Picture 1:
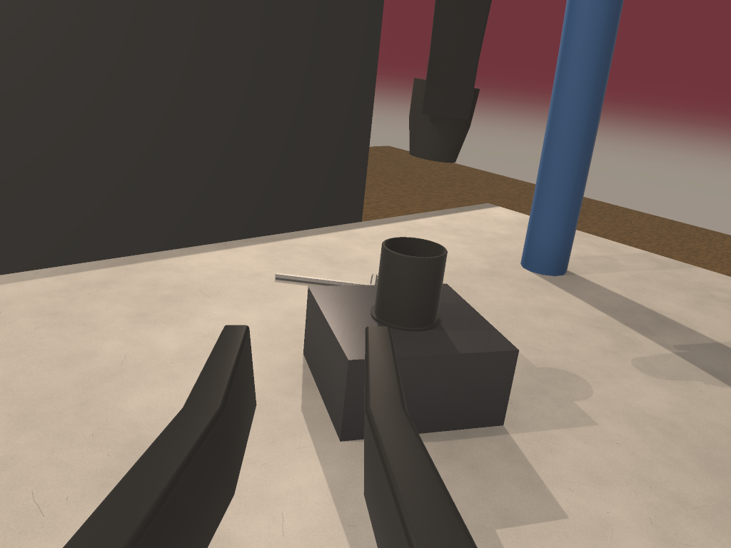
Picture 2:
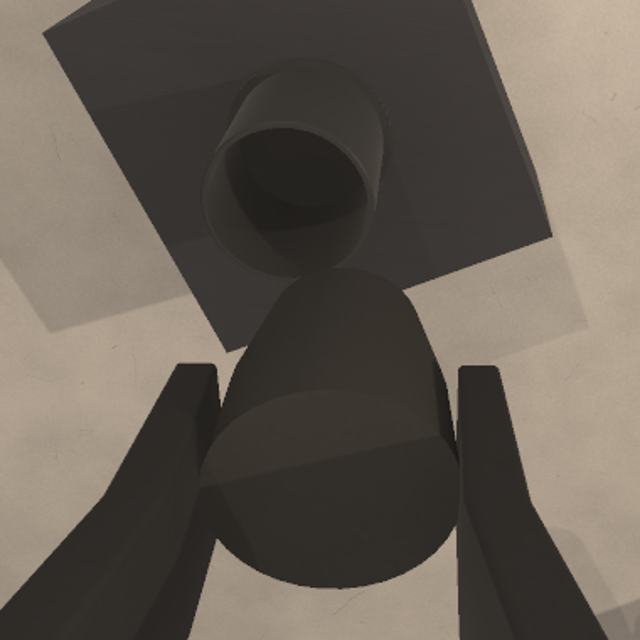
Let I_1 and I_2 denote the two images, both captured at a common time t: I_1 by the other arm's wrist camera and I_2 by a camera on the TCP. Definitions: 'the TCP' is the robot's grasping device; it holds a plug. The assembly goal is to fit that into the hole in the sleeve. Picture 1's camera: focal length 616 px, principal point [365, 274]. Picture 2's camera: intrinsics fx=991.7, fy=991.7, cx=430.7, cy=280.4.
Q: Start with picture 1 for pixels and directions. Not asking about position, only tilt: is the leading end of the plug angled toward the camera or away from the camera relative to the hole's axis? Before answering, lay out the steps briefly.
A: If it were straight, the plug would be seen about 81° from end-on
It's seen about 83° from end-on
Its rear end leans 83 - 81 = 2° away from the camera, so its leading end points toward the camera
=> Toward

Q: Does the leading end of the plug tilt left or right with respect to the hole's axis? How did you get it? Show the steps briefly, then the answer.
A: Leading end at [432, 157]
10 mm back along its center line: [436, 138]
If it were straight, that would be at [435, 137]
The difference has a component of 1.1 px right
At about 1.99 px/mm, that's 1.1 / 1.99 = 0.6 mm
Its rear end leans asin(0.6 / 10) = 3° that way, so its leading end points left
=> Left

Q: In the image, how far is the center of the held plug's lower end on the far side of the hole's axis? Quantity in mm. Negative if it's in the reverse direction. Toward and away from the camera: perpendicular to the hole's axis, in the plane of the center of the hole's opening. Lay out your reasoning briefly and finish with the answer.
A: Picture 1: leading end at [432, 157], hole at [414, 246]
Picture 2: leading end at [344, 333], hole at [287, 205]
Let g be the gap along the axis, d the offset away from picture 1's camera, and s the offset to the right in picture 1
s ≈ 2.8 mm
In picture 1 it looks 46.1 mm out along the axis: 0.95 g + 0.3 d = 46.1
In picture 2 it looks 14.6 mm across the axis (right is positive): 0.95 d + 0.32 s = 14.6
Solving: g = 44.0 mm, d = 14.4 mm
=> 14.4

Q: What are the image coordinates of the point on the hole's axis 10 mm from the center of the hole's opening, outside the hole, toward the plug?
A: [417, 228]

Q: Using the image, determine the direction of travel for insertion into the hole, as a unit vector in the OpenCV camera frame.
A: [-0.10, 0.93, 0.35]

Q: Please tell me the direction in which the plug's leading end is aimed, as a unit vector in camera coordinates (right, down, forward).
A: [-0.16, 0.94, 0.32]

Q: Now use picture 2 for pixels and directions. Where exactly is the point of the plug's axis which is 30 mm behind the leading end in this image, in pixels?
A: [334, 460]

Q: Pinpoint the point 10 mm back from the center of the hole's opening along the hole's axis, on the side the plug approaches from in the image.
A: [280, 226]

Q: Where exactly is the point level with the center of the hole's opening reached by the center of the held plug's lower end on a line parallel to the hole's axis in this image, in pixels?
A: [362, 221]

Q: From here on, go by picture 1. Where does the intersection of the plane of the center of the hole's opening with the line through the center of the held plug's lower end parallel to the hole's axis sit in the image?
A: [421, 239]
